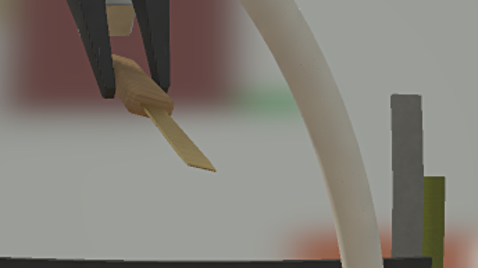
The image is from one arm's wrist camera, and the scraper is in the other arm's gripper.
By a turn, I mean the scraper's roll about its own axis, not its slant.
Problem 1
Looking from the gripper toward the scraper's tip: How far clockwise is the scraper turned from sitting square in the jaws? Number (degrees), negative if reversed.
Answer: -16.6
